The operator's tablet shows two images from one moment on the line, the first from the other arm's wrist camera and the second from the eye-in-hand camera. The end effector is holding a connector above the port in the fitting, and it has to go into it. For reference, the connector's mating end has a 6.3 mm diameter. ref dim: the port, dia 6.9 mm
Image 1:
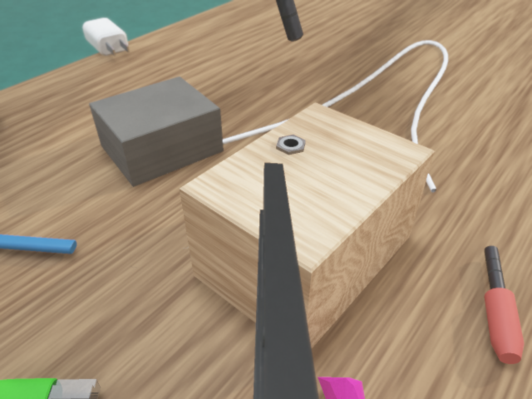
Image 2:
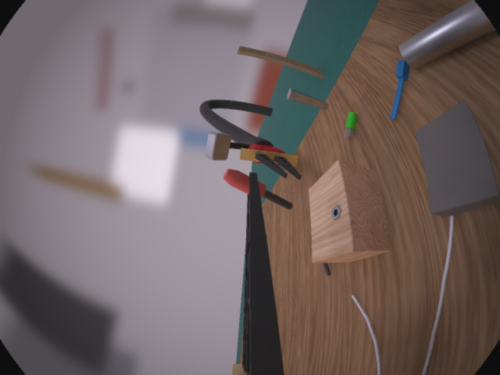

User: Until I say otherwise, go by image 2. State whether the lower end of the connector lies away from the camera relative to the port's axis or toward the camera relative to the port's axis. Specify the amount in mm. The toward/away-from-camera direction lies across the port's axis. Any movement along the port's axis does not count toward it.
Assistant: toward, 0.8 mm
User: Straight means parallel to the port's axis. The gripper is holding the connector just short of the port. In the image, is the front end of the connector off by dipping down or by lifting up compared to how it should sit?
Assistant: down
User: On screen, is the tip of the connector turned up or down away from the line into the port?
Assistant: down
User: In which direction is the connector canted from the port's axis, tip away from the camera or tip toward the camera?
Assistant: away
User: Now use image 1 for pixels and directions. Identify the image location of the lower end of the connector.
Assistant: (296, 39)
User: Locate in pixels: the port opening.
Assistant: (291, 142)
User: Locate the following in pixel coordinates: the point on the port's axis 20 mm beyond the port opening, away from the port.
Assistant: (292, 103)
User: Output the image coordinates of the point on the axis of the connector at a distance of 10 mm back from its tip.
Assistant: (288, 12)
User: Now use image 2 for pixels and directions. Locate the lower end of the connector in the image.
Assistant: (290, 206)
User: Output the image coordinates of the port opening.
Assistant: (335, 212)
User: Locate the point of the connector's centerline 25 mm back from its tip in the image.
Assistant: (267, 194)
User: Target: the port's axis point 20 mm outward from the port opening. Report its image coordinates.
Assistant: (318, 210)
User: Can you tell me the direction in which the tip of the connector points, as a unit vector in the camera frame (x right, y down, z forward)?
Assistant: [0.84, 0.42, 0.35]
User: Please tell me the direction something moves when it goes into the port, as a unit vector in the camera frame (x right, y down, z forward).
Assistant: [0.97, 0.17, 0.15]
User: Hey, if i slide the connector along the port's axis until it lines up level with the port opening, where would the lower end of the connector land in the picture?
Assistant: (336, 213)
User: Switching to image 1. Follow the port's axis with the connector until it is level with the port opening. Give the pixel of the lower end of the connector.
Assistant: (291, 141)
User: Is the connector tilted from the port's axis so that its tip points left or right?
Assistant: right
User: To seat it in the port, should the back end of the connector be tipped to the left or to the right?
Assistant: right
